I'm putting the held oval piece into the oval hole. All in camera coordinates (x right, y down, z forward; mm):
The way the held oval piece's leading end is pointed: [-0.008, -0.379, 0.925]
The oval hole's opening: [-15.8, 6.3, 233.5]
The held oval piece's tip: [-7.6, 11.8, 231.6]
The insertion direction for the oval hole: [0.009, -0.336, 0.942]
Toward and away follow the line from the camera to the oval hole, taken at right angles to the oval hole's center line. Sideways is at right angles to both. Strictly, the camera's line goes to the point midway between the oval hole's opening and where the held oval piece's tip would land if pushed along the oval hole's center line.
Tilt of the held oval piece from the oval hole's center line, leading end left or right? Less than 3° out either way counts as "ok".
ok
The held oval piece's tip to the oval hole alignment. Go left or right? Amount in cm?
0.9 cm left
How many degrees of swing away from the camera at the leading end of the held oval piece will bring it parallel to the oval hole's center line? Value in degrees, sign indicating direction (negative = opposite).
2.5
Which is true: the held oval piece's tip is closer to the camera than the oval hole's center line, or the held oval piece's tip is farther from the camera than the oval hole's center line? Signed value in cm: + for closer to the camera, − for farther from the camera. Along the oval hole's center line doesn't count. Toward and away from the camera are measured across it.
-0.3
